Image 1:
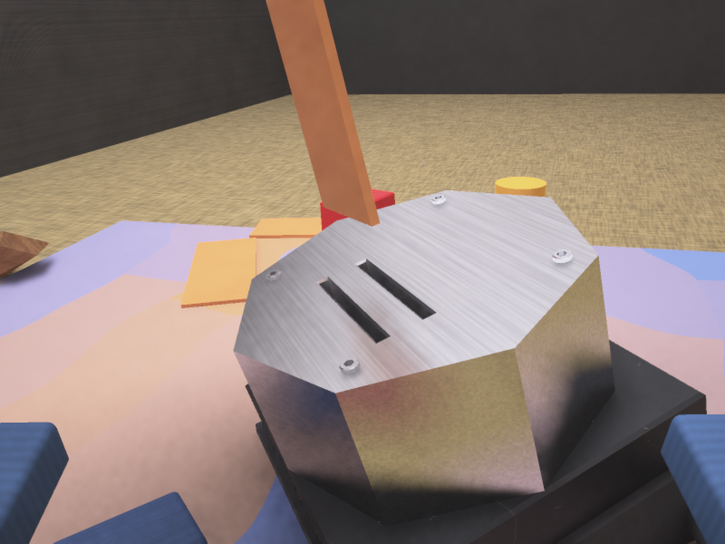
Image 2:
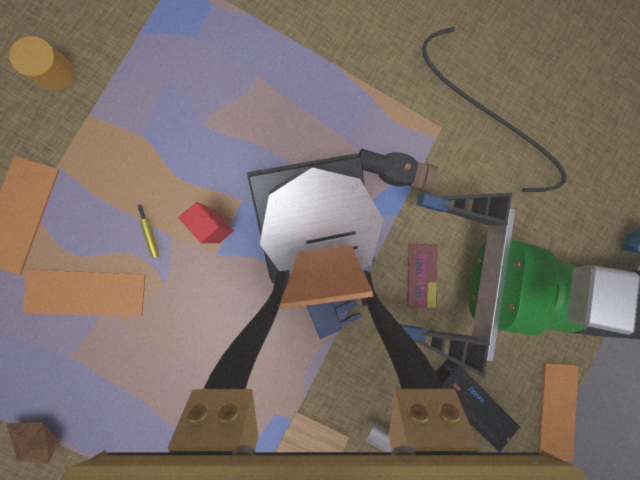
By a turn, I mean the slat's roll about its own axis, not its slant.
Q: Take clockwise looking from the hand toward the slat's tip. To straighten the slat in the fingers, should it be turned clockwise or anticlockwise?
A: Clockwise
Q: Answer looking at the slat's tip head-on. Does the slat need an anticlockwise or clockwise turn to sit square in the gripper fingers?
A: Anticlockwise
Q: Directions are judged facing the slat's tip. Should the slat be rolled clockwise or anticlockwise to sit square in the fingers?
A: Anticlockwise
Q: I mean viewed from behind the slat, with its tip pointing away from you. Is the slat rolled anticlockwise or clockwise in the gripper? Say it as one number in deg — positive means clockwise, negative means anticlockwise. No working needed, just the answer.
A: -8
